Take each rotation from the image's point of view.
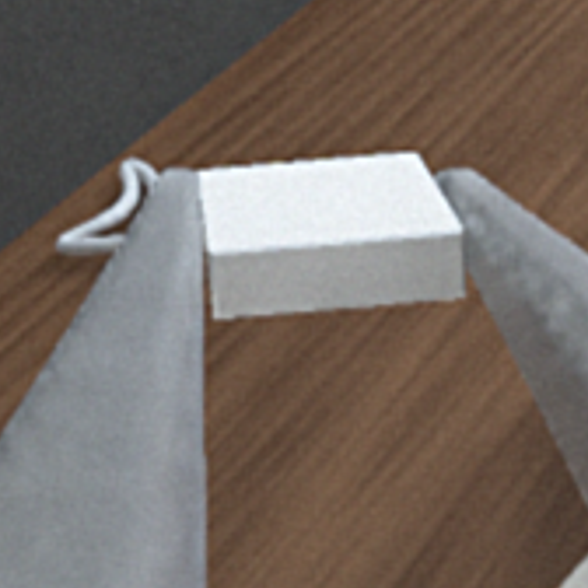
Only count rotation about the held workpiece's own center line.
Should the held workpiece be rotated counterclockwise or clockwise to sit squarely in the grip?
clockwise
